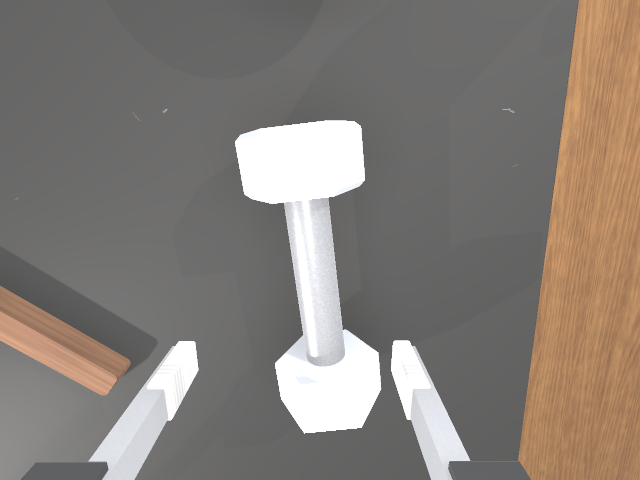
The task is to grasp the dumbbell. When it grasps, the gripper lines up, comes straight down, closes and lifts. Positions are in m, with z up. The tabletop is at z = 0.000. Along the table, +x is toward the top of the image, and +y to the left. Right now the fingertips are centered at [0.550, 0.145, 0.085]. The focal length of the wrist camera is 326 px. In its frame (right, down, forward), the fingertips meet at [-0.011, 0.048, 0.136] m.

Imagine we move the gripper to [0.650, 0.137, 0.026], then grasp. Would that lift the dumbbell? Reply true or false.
false

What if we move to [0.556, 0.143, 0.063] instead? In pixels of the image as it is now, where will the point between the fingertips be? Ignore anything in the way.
[301, 315]

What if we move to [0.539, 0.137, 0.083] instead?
[316, 373]

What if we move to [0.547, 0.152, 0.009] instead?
[292, 286]

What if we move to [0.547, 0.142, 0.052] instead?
[305, 320]
